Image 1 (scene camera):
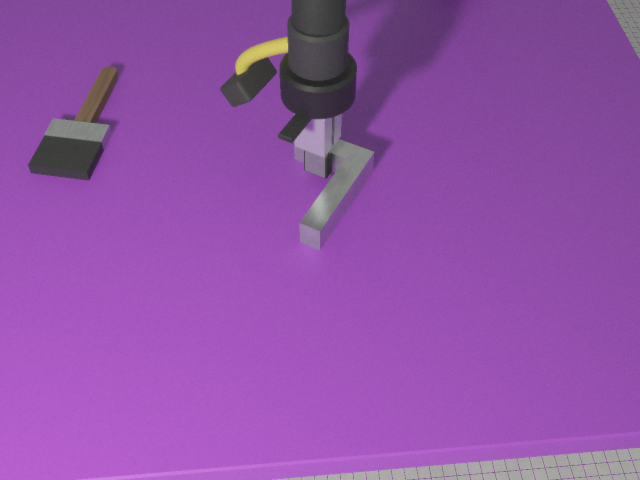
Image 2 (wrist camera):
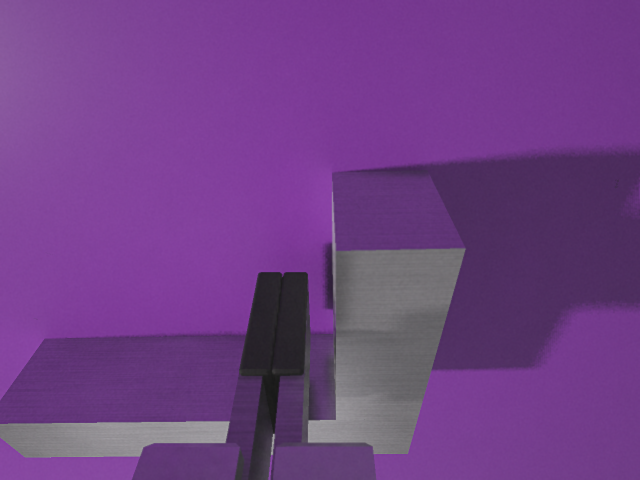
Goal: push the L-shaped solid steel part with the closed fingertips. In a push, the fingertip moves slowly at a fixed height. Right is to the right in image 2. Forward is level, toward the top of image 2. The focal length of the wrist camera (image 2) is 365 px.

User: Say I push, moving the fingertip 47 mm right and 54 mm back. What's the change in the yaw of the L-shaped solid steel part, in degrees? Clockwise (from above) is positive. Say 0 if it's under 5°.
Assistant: 30
